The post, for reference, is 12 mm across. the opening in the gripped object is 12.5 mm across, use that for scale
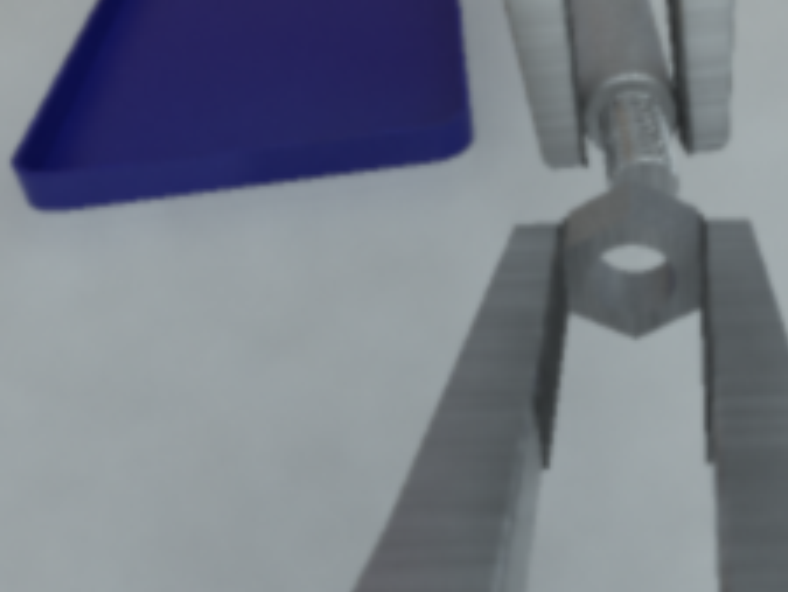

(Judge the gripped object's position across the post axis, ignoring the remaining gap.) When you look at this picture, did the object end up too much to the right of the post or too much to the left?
left
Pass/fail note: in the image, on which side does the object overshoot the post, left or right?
Left
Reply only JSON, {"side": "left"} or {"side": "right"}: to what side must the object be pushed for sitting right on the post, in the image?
{"side": "right"}
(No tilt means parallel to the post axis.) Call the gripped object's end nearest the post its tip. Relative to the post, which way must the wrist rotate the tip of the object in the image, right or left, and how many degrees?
Left, 7 degrees
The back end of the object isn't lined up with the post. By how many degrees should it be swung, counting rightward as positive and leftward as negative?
+7°
